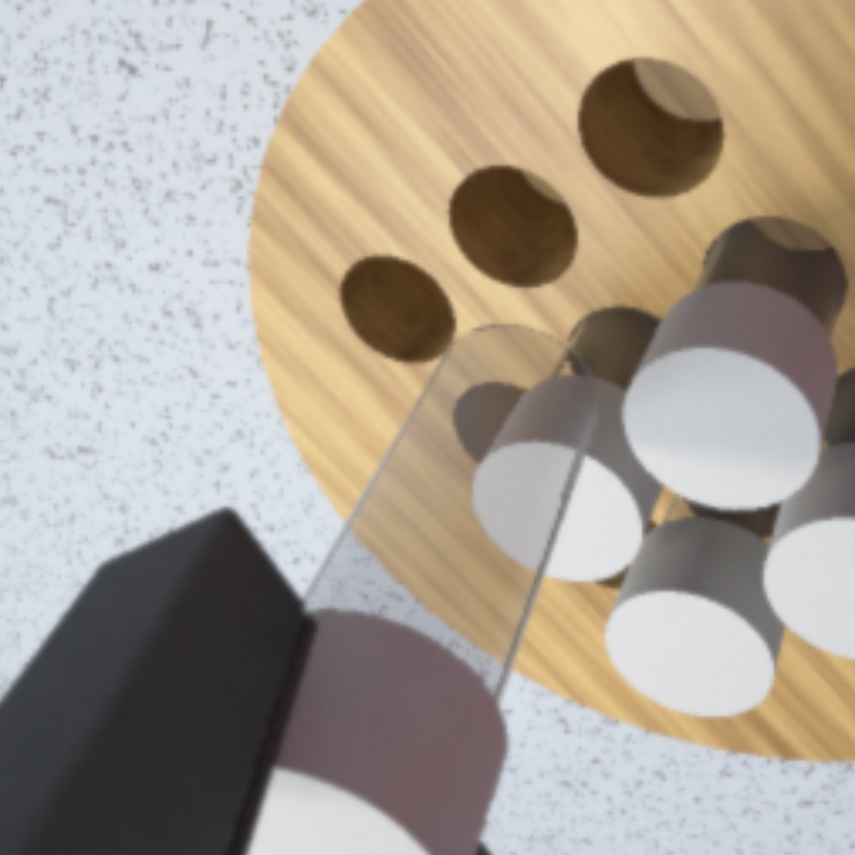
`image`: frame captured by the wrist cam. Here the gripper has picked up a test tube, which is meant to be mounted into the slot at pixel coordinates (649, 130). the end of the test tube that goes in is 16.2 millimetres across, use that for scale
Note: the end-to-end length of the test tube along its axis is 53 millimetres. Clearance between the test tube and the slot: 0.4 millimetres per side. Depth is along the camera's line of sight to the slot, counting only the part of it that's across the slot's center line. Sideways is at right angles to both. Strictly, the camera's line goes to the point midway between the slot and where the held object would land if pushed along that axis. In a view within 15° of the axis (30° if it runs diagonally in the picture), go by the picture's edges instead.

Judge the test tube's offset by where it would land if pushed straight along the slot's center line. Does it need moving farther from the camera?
No.
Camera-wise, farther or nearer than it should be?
Farther
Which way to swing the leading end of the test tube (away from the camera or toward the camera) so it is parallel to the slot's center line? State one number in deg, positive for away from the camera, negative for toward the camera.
-4.9
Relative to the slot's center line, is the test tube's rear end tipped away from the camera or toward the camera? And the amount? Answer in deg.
toward, 4.9 deg
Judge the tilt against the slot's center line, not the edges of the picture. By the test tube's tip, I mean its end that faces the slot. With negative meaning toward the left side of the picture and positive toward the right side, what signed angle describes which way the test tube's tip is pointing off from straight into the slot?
-4.1°
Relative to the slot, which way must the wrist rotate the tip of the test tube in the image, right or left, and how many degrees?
Right, 4.1 degrees
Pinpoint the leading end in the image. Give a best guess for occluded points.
[519, 390]
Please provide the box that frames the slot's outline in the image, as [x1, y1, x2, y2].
[578, 57, 724, 198]
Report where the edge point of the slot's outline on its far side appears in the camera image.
[615, 185]
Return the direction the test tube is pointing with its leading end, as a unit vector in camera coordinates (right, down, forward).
[0.21, -0.50, 0.84]
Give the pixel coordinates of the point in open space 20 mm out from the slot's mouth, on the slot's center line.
[596, 210]
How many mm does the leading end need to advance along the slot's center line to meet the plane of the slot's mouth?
33.9 mm
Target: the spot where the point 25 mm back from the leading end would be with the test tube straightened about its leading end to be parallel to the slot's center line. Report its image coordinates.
[410, 569]
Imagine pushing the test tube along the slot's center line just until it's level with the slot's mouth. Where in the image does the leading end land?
[618, 228]
